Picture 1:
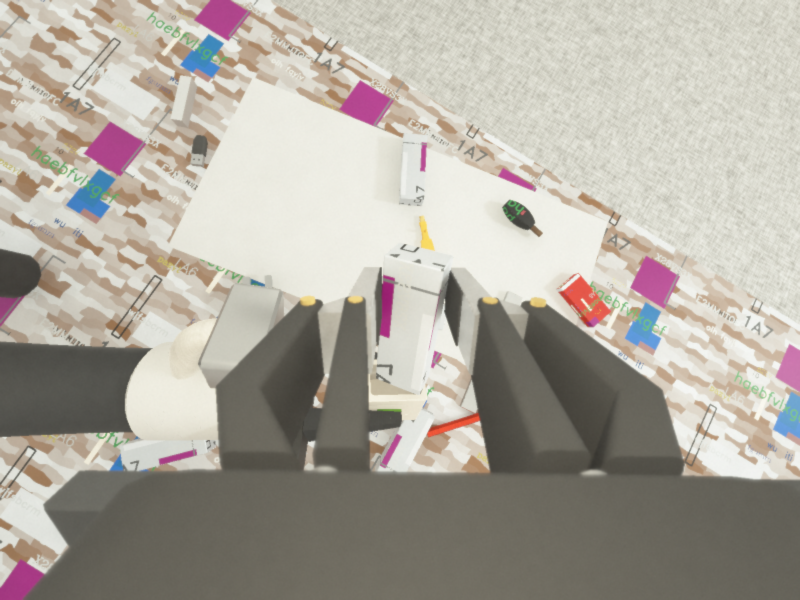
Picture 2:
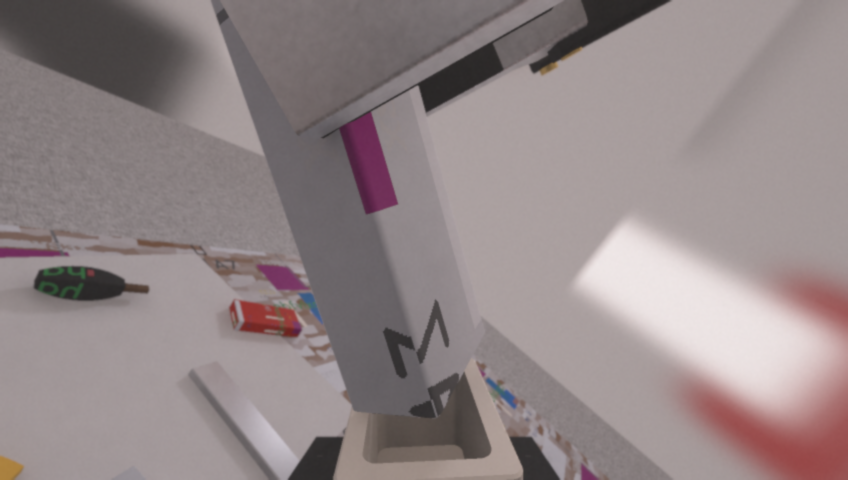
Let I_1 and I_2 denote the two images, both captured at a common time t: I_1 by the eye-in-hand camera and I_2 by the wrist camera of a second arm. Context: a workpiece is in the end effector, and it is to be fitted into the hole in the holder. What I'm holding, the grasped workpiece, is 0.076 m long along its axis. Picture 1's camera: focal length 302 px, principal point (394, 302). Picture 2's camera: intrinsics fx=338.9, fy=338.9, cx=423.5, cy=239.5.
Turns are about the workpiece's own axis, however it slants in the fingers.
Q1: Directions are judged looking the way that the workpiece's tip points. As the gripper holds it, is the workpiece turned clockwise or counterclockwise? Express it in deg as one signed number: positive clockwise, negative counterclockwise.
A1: 22.6
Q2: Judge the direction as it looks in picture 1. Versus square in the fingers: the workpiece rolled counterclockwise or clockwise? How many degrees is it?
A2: 22.6° clockwise
